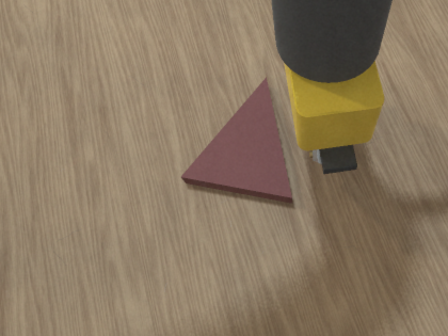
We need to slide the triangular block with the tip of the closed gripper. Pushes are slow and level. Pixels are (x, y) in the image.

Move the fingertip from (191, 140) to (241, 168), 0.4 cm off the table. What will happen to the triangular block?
It slides, and turns counterclockwise by about 45° (seen from above).
